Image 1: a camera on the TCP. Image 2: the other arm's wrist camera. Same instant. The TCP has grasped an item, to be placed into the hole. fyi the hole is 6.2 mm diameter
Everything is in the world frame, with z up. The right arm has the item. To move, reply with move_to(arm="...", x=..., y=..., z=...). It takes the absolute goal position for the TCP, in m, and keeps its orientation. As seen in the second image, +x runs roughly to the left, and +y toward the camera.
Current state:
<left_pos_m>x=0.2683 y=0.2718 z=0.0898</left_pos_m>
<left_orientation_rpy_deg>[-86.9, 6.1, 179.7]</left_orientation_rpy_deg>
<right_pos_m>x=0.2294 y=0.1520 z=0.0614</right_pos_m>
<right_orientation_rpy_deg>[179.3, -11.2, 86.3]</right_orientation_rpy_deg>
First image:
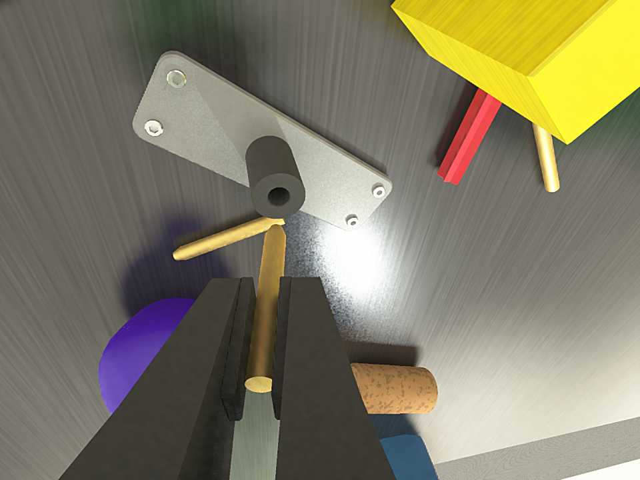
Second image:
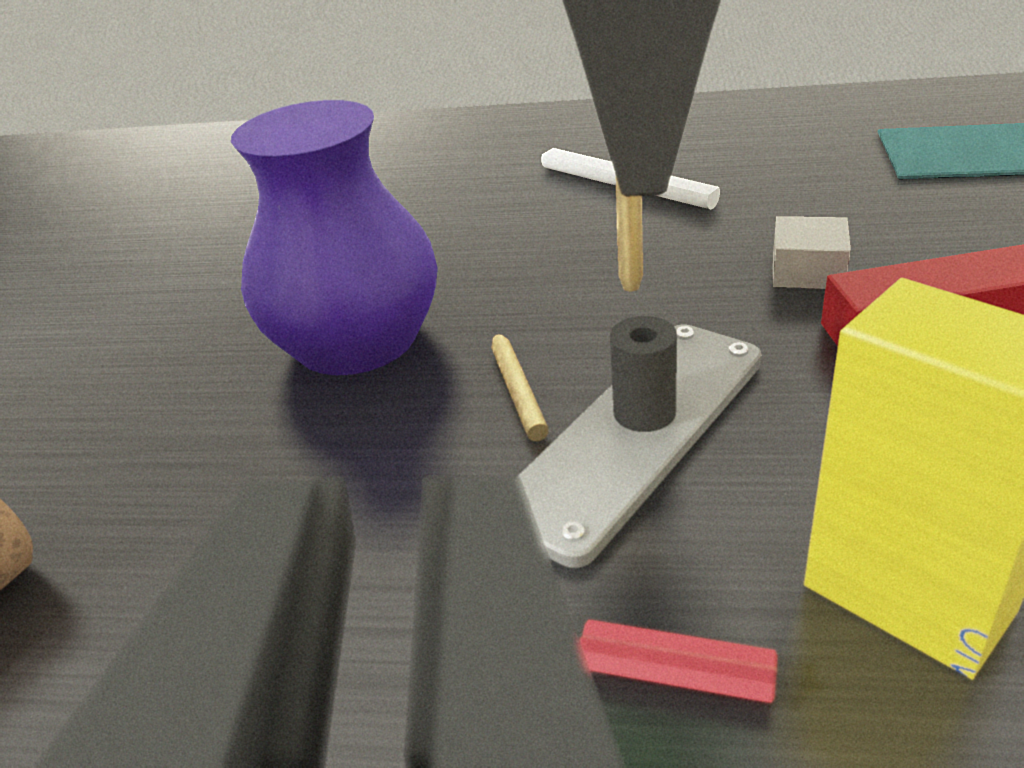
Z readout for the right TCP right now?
0.0614 m
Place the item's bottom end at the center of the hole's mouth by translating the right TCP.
move_to(arm="right", x=0.2272, y=0.1545, z=0.0505)
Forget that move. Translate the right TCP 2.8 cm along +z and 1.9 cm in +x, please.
move_to(arm="right", x=0.2484, y=0.1520, z=0.0894)
